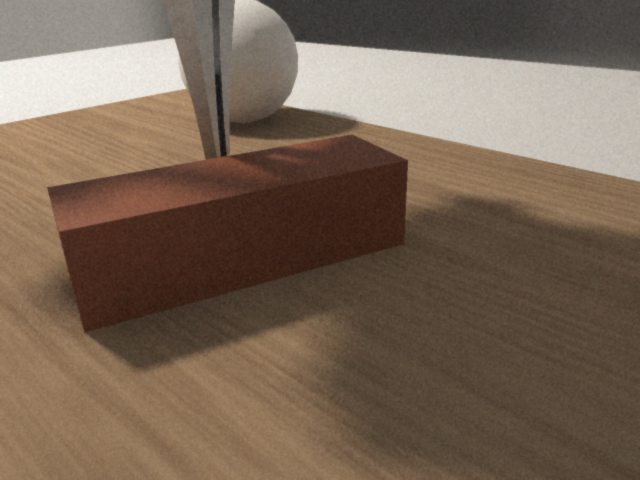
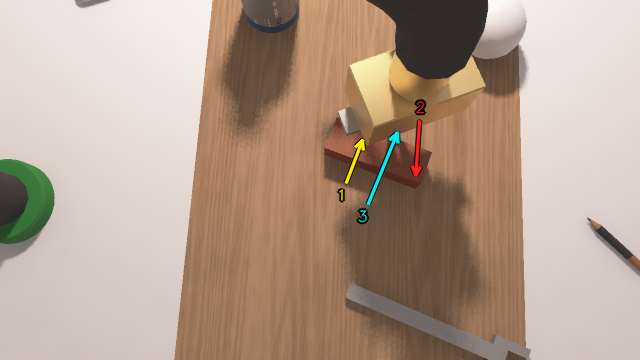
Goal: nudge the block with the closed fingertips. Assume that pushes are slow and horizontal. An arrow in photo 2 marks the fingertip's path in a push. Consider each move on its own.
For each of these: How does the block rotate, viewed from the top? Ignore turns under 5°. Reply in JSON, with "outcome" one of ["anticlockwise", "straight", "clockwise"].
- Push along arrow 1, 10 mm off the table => {"outcome": "clockwise"}
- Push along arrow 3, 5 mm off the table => {"outcome": "anticlockwise"}
